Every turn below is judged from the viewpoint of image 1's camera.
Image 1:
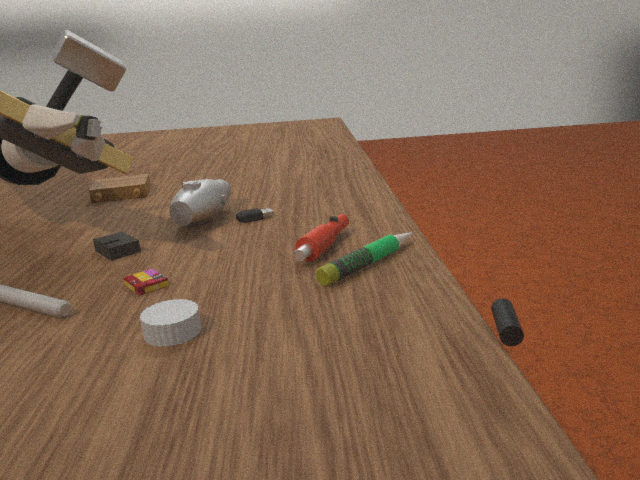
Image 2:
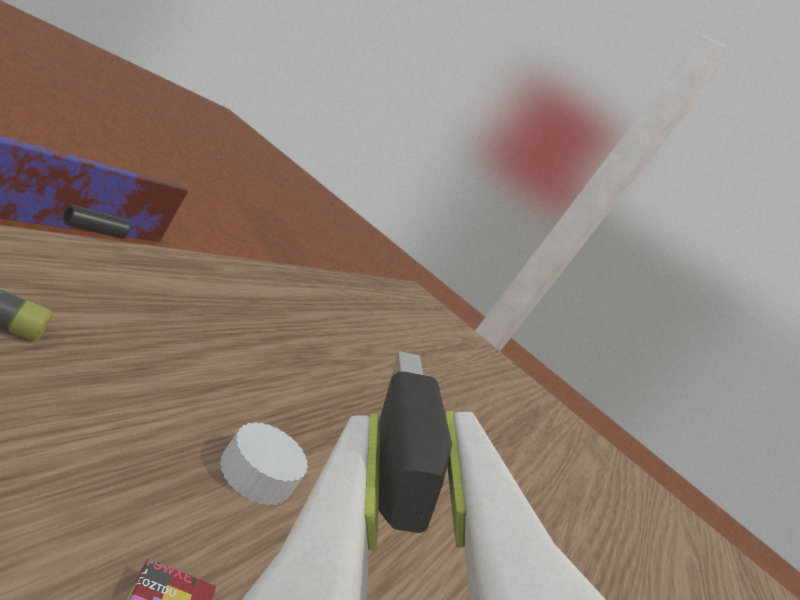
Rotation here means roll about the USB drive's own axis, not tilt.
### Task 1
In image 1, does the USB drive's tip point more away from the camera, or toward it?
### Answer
toward
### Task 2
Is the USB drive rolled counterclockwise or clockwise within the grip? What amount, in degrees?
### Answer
16.5° counterclockwise
